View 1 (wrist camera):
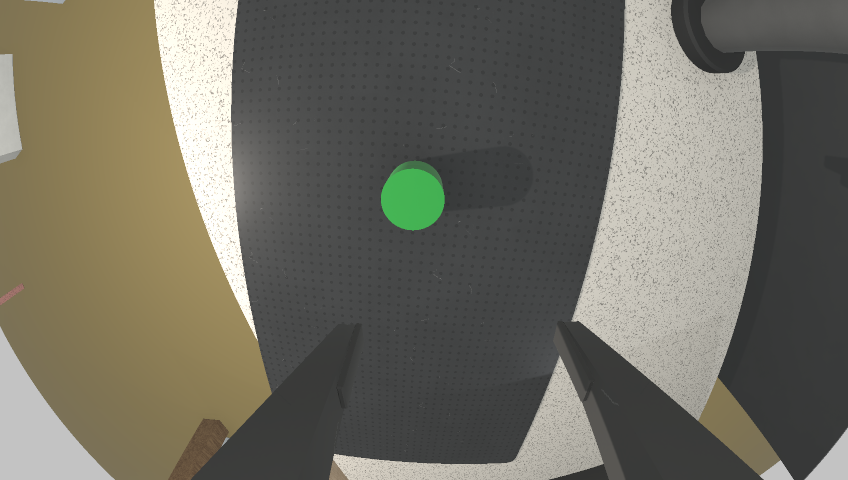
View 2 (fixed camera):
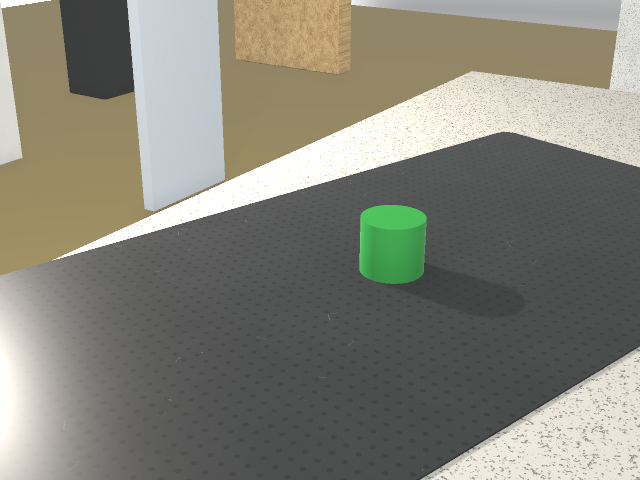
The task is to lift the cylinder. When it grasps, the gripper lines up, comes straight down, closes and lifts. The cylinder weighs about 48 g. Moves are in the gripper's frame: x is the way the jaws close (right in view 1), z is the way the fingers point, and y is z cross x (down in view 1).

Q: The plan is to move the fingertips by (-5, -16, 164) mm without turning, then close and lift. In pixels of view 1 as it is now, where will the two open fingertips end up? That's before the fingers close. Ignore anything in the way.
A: (397, 171) and (473, 171)

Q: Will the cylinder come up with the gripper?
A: No.
